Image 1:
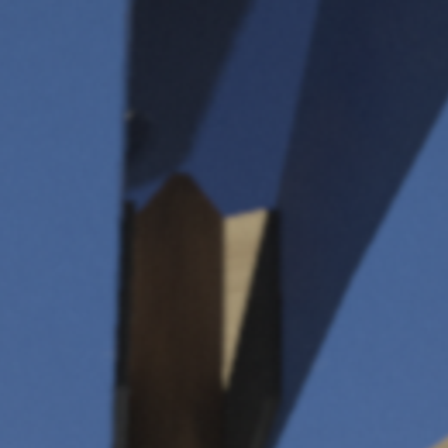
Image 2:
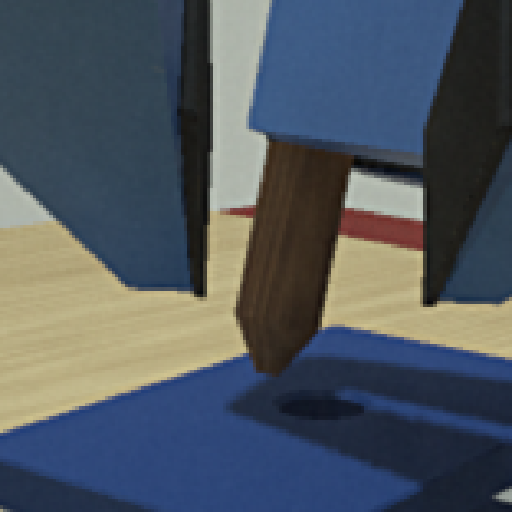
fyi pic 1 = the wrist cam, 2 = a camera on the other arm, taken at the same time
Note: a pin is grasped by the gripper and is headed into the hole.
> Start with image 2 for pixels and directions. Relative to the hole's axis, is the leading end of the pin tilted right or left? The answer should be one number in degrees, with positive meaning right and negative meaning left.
-11
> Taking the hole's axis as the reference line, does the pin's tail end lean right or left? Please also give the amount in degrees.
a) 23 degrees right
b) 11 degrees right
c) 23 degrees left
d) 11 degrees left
b
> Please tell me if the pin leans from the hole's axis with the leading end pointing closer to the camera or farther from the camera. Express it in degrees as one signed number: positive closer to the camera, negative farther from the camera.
16
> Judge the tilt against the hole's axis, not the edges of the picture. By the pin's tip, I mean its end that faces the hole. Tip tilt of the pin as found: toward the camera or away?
As found, the tip is tilted 16° toward the camera.
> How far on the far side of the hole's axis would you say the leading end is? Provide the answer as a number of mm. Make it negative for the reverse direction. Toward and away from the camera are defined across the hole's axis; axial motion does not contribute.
-4
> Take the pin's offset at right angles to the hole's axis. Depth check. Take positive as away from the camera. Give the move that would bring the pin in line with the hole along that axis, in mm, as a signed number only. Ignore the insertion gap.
+4
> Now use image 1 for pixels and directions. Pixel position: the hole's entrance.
(107, 145)
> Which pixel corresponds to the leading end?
(180, 178)
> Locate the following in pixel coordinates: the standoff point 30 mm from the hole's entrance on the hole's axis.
(194, 386)
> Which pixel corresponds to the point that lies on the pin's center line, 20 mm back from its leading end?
(176, 342)
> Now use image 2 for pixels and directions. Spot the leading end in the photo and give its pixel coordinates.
(266, 374)
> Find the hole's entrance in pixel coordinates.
(322, 403)
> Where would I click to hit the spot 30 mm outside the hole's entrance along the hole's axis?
(326, 139)
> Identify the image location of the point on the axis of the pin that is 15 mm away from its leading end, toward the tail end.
(292, 241)
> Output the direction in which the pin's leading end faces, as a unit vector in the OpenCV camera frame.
[-0.19, 0.98, 0.02]
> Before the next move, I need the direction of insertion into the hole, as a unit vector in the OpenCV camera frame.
[-0.01, 0.96, 0.29]
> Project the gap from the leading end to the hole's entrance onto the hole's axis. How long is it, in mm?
4 mm
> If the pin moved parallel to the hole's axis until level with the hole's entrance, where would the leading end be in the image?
(266, 413)
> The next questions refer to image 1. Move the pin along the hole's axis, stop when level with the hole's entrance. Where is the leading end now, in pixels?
(168, 146)
